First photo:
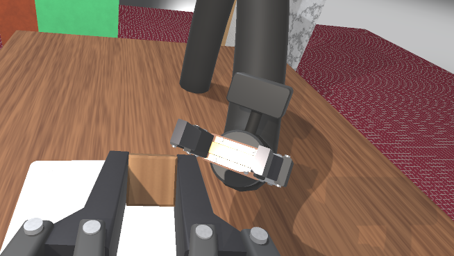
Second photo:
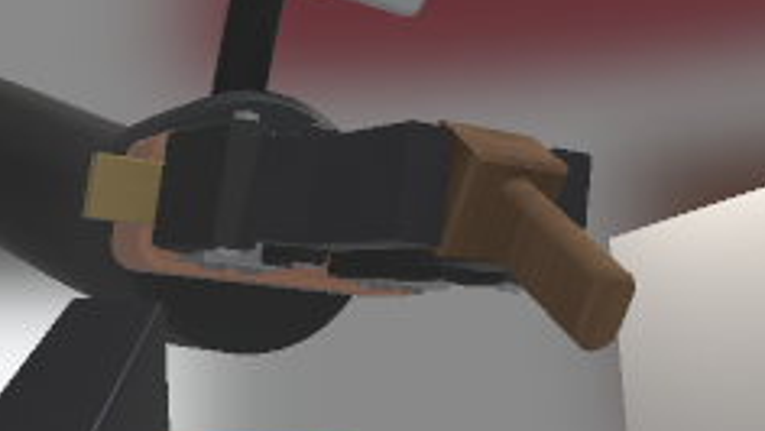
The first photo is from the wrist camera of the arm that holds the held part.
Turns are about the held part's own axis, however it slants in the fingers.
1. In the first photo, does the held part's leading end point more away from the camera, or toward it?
away

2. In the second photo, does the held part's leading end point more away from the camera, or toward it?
toward
